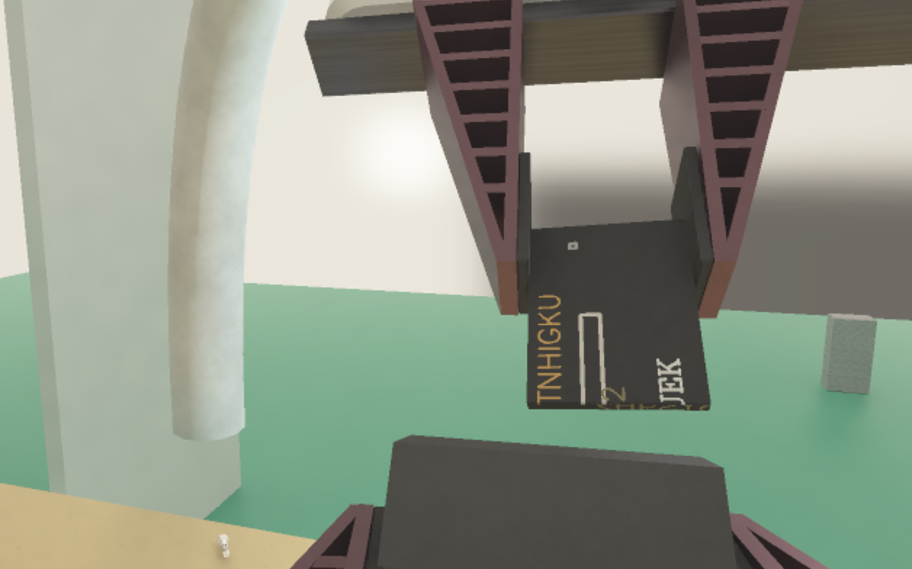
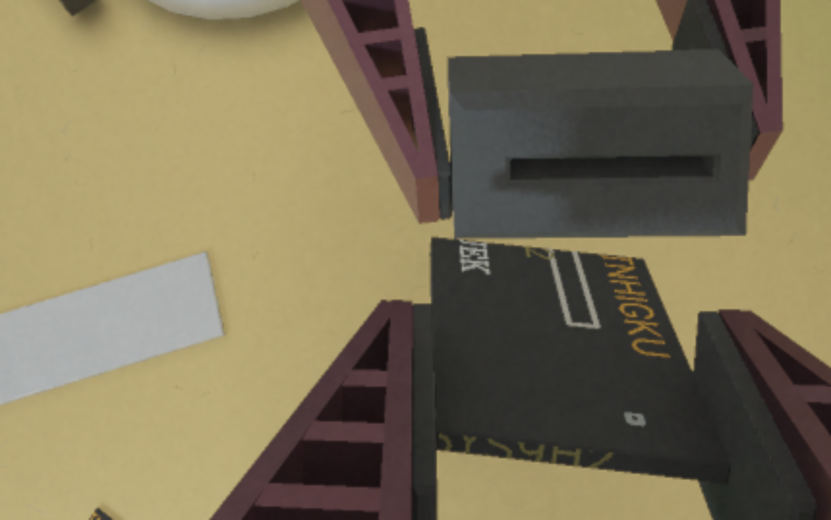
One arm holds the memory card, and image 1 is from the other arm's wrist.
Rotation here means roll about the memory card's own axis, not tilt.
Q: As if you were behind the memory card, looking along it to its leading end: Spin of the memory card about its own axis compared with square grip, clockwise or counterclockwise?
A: clockwise
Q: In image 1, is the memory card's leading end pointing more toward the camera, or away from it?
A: toward
